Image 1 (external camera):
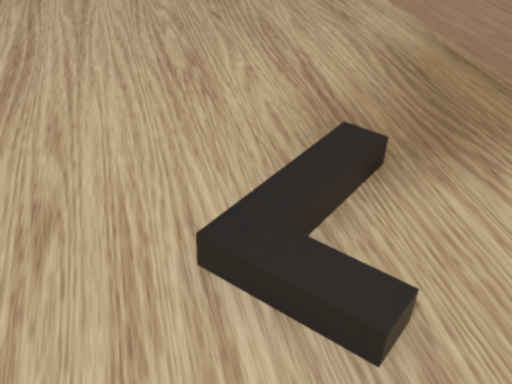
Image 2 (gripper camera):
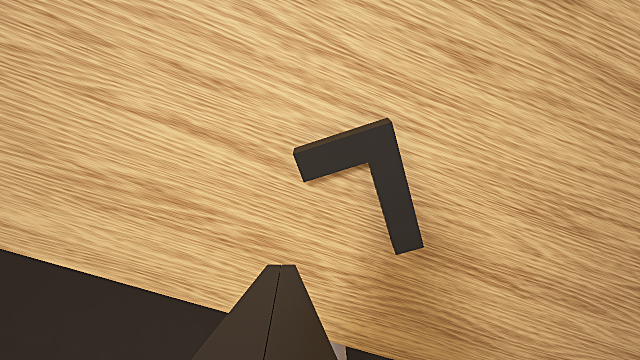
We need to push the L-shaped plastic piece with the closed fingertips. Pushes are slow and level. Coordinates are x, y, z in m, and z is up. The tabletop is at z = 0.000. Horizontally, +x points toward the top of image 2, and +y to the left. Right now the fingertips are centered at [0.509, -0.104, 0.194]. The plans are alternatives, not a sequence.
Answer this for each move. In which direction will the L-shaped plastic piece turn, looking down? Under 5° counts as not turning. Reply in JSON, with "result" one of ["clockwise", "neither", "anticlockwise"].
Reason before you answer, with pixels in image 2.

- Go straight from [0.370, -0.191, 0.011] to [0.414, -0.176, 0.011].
Center of mass: [373, 179]
Path: [400, 272] to [388, 232]
The line of the push goes through the center of mass.
That leaves almost no lever to turn it.
Answer: {"result": "neither"}

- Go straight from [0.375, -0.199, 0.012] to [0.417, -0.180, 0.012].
Center of mass: [373, 179]
Path: [409, 269] to [393, 229]
The line of the push goes through the center of mass.
That leaves almost no lever to turn it.
Answer: {"result": "neither"}

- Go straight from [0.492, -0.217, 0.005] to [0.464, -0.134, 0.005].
Center of mass: [373, 179]
Path: [444, 145] to [341, 177]
Looking along the push, its line passes 0.009 m right of the center of mass.
Pushing on the right turns it counterclockwise.
Answer: {"result": "anticlockwise"}

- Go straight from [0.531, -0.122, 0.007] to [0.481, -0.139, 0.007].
Center of mass: [373, 179]
Path: [328, 96] to [348, 159]
Looking along the push, its line passes 0.015 m right of the center of mass.
Pushing on the right turns it counterclockwise.
Answer: {"result": "anticlockwise"}

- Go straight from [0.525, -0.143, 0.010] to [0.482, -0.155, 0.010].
Center of mass: [373, 179]
Path: [355, 104] to [368, 158]
The line of the push goes through the center of mass.
That leaves almost no lever to turn it.
Answer: {"result": "neither"}
